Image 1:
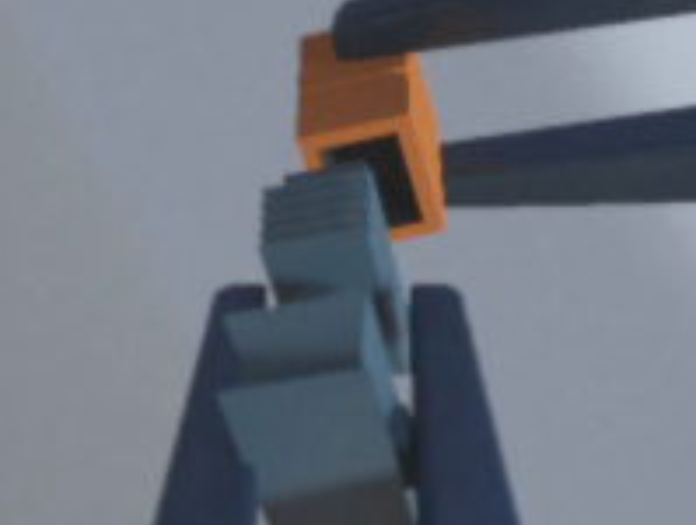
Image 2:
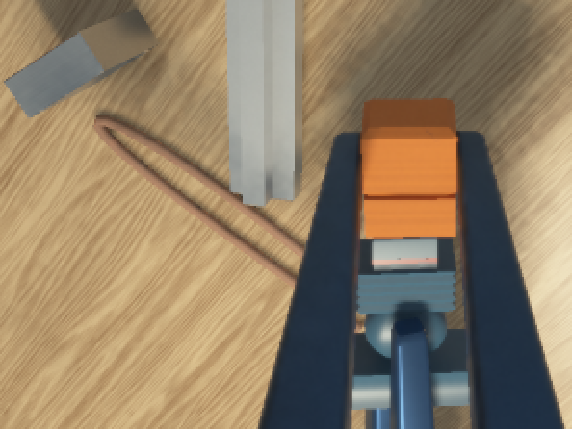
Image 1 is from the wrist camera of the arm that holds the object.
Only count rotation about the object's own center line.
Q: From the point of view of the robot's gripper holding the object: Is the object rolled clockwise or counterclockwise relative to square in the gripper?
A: Counterclockwise
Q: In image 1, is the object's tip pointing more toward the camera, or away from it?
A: Away
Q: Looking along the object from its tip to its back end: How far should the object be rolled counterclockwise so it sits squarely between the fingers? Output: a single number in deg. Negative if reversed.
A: 12.8
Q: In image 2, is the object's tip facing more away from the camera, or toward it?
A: Toward
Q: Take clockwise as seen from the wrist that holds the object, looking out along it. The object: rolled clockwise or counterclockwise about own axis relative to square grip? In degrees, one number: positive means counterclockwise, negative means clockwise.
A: 12.8
